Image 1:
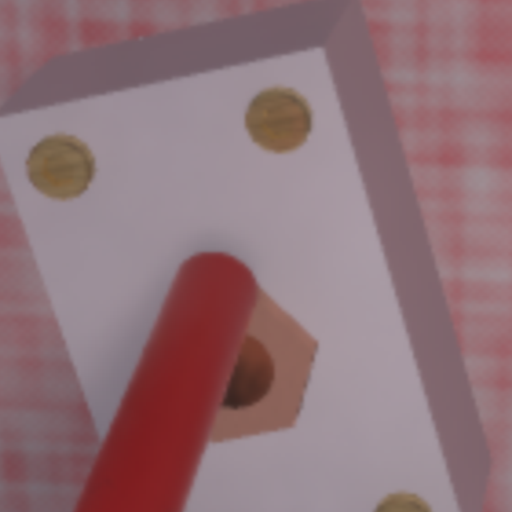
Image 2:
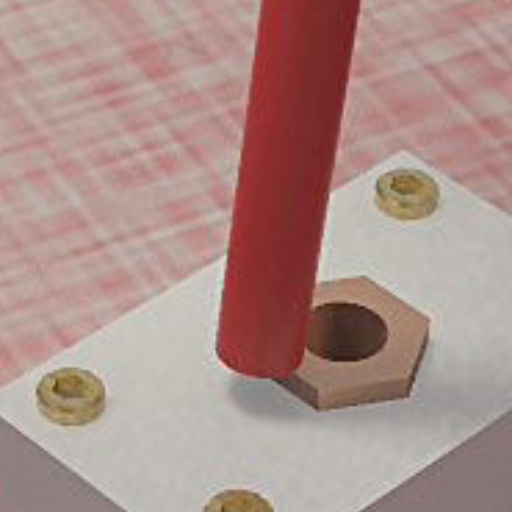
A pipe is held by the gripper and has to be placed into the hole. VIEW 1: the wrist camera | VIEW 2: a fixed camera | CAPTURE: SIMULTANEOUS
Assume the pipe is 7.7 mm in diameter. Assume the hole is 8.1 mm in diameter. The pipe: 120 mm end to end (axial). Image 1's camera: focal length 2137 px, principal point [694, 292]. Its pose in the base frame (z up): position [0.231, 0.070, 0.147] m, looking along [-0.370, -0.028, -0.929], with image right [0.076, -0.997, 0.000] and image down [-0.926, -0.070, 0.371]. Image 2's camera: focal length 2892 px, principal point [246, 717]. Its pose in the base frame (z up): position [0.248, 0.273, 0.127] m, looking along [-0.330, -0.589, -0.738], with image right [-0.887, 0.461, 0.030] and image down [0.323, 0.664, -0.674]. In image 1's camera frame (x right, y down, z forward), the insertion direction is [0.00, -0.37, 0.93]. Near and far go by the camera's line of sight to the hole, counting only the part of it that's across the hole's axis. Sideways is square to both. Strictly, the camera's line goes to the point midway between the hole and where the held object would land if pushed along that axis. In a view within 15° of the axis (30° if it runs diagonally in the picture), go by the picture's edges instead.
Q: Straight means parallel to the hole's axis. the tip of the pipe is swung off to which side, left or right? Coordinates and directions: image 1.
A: left

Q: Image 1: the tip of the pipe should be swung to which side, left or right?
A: right

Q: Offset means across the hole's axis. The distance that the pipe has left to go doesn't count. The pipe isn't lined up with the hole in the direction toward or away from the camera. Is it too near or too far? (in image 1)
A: Too near

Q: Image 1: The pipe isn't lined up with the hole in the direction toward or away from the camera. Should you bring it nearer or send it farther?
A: Farther

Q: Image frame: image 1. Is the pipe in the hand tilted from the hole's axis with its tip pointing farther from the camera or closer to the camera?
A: Closer
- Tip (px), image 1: [216, 289]
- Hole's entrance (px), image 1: [231, 369]
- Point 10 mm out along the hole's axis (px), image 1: [208, 415]
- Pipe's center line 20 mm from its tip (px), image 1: [171, 403]
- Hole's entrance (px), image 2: [342, 331]
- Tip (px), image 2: [259, 350]
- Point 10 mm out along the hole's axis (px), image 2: [348, 239]
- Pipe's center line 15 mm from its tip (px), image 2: [281, 201]
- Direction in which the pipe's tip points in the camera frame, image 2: [-0.12, 0.72, 0.68]
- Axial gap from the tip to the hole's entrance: 1.8 mm
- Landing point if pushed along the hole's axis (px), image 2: [258, 366]
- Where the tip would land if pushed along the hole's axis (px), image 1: [220, 281]

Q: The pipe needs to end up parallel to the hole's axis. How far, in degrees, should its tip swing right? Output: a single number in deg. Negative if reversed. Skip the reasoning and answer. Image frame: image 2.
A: 5

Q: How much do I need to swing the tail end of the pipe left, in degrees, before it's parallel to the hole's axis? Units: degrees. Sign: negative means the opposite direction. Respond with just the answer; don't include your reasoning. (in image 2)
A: 5
